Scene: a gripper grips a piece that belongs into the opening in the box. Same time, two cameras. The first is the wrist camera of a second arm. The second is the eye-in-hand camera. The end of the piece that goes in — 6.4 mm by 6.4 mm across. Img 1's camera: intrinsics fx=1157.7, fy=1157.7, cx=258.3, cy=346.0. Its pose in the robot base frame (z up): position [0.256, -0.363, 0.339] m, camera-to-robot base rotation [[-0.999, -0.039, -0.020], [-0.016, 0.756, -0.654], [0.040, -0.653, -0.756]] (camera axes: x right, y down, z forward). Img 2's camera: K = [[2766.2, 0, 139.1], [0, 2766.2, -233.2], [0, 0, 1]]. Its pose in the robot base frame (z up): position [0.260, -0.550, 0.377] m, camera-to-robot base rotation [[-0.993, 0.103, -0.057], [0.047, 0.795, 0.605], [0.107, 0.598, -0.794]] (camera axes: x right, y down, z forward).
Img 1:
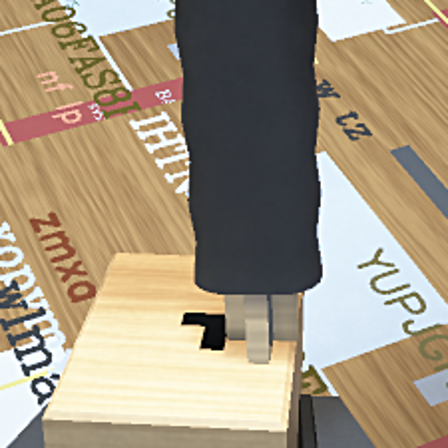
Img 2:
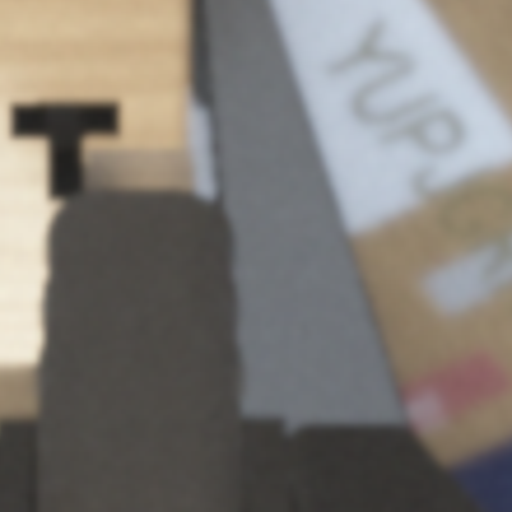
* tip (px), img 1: (261, 346)
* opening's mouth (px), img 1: (215, 331)
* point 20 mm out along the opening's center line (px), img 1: (212, 118)
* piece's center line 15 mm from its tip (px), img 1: (254, 186)
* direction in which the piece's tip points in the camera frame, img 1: [0.04, 0.86, 0.50]
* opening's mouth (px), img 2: (65, 151)
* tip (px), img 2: (139, 194)
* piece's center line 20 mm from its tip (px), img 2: (139, 368)
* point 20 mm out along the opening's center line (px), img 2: (73, 321)
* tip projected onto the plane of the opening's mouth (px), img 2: (139, 192)
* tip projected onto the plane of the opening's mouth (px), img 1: (261, 349)
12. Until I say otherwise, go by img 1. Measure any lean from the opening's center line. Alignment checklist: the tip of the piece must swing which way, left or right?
left
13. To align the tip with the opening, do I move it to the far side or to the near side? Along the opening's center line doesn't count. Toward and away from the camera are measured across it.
far side
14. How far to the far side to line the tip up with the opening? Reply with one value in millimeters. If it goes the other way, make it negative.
+3.2
